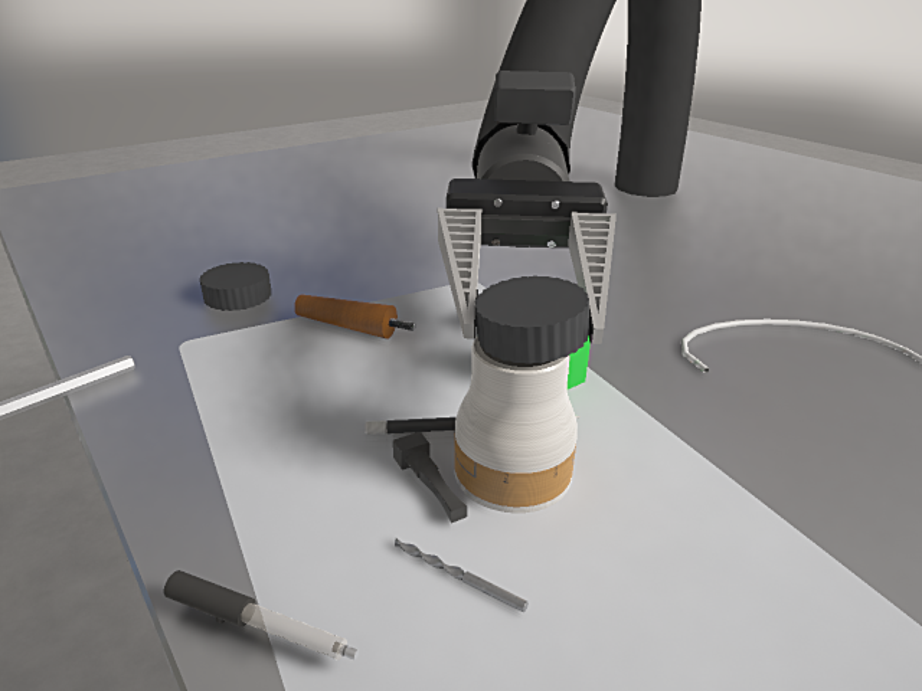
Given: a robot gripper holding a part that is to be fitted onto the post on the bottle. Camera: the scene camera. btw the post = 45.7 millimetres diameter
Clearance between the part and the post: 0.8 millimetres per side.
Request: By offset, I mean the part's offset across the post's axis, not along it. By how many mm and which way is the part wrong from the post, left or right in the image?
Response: 5.0 mm right
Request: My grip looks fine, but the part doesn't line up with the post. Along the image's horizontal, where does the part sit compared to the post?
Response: To the right of it.
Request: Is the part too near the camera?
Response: No
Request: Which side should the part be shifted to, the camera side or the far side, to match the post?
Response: The camera side, 3.1 mm.
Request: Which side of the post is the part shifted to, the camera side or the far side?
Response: The far side, 3.1 mm.
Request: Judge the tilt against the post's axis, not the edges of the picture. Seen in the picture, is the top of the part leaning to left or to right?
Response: left
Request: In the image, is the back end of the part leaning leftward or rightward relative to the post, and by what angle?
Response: Leftward, 6°
